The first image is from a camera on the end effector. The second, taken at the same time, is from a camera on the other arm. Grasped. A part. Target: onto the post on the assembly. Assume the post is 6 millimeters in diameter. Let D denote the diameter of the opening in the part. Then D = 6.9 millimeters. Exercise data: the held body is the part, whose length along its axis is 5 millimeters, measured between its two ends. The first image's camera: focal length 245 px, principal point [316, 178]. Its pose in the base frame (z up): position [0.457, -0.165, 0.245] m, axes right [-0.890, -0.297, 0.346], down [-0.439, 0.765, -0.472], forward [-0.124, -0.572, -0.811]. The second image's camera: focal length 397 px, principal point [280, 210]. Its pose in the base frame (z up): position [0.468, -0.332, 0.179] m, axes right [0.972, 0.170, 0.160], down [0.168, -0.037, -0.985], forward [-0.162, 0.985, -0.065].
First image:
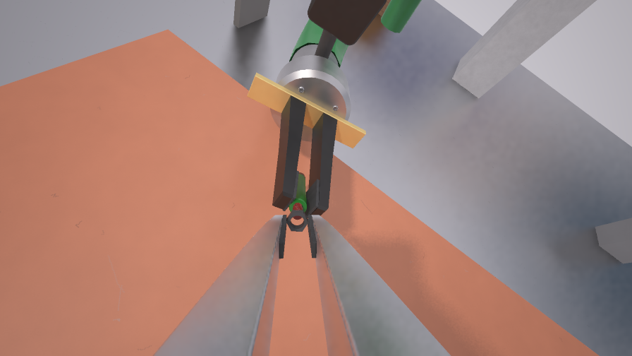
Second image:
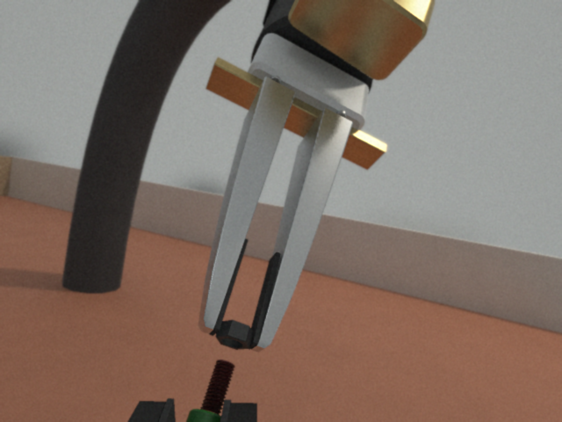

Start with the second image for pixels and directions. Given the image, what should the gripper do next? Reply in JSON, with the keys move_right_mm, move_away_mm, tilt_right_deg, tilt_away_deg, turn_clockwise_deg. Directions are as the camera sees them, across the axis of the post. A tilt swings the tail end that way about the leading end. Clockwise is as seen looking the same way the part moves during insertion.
{"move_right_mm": 0.1, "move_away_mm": -0.1, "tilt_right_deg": 2, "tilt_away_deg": 1, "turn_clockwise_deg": 0}

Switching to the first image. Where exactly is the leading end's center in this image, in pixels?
[297, 218]

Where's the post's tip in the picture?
[297, 214]

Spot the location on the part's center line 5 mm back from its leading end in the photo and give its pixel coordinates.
[297, 222]

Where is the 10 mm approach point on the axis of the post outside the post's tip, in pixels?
[297, 221]

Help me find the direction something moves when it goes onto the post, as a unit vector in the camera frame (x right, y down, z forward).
[-0.05, -0.17, 0.98]

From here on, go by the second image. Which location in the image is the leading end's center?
[232, 343]

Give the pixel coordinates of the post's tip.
[225, 363]

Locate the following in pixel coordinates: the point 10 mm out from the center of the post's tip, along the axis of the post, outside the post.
[236, 331]

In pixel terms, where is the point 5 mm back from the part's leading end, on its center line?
[236, 327]

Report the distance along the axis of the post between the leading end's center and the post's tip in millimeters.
6.1 mm

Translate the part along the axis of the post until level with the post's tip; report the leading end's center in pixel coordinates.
[225, 363]

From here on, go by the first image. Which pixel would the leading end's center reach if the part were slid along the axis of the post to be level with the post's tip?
[297, 215]
